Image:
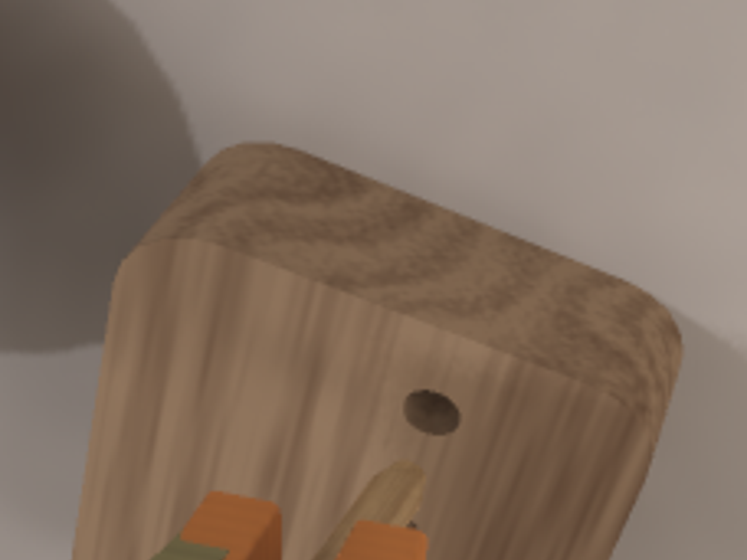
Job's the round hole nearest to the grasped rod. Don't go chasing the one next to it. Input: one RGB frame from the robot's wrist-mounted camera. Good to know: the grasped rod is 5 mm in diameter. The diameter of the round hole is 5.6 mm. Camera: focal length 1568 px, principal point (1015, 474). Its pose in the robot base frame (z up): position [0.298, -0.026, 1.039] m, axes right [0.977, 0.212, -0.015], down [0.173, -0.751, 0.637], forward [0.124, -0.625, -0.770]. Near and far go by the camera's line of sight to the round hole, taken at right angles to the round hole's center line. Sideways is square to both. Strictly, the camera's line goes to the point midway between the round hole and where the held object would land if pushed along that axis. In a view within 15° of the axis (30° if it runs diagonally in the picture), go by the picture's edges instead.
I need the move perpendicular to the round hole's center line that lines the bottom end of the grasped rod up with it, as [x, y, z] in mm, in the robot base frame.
[-0.3, 1.0, 0.0]
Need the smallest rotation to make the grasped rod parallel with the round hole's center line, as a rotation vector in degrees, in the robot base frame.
[0, 7, 0]
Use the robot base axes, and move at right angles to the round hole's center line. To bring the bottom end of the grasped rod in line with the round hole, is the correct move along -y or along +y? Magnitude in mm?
+y, 1.0 mm
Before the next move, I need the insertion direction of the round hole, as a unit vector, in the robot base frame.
[0.00, 0.00, -1.00]
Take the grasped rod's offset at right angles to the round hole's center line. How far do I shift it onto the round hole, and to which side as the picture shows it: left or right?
0.6 mm to the left
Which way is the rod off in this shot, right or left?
It's off to the right.
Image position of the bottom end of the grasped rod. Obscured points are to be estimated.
(409, 473)
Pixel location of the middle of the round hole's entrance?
(431, 413)
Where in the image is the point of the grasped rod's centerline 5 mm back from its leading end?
(386, 506)
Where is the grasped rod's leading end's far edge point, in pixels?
(403, 484)
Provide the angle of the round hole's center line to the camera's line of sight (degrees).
42.3 degrees
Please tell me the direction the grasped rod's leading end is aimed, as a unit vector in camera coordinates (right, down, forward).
[0.13, -0.61, 0.78]
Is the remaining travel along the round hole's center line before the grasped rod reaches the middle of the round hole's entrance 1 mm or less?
No
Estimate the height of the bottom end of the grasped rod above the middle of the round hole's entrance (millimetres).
8.2 mm
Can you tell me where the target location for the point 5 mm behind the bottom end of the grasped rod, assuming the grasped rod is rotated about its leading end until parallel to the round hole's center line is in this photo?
(392, 507)
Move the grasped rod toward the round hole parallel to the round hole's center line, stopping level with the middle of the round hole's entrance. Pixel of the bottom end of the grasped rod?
(434, 421)
